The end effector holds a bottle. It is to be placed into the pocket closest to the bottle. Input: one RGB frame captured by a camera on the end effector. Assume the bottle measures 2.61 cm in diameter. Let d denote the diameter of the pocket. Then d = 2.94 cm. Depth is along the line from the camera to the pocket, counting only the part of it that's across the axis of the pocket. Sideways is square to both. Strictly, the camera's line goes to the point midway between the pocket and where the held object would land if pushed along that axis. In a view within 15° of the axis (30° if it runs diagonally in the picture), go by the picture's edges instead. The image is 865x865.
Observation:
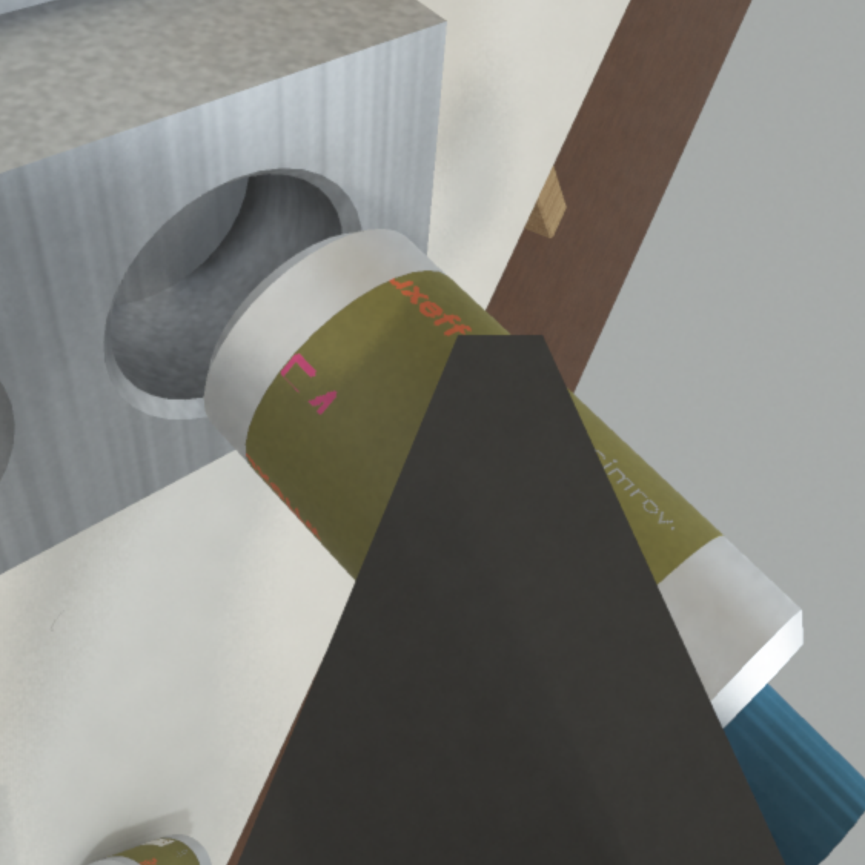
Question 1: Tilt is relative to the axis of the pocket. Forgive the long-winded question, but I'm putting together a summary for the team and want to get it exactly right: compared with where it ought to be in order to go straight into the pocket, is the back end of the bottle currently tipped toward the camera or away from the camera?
Away
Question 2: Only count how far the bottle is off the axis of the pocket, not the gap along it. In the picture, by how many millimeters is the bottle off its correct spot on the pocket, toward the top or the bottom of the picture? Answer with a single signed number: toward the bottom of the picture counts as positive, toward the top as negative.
-3 mm
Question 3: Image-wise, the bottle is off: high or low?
High
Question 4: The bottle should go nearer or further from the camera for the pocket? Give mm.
Further, 8 mm.
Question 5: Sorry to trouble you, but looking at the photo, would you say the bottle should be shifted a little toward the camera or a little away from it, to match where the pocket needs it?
away
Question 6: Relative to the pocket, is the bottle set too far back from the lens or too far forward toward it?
Too far forward toward the lens, 8 mm.
